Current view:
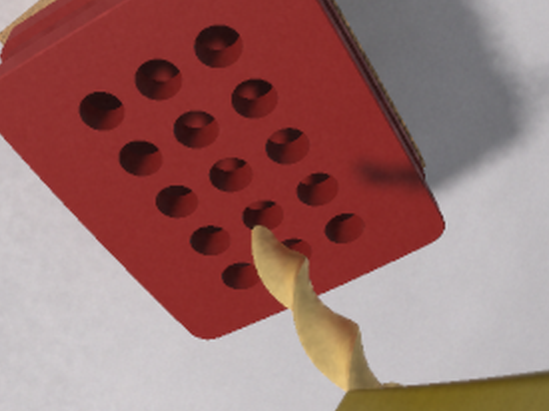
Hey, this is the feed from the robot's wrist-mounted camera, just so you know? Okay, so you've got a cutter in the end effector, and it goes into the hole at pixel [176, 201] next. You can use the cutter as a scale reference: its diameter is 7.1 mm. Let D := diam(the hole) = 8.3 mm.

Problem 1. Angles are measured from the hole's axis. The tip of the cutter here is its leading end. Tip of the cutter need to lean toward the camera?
Yes
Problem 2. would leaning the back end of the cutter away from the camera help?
yes
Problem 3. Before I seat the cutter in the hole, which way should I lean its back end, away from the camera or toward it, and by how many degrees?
Away from the camera, by 14.4 degrees.
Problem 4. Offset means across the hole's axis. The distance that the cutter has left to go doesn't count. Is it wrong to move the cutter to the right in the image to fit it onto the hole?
Yes
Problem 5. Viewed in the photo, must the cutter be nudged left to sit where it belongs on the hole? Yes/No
Yes
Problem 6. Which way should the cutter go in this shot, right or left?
It should go left.
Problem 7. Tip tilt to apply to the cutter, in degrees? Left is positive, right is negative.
-12.9°
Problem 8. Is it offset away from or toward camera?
Toward
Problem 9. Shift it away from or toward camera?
Away
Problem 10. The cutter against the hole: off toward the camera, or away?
toward the camera
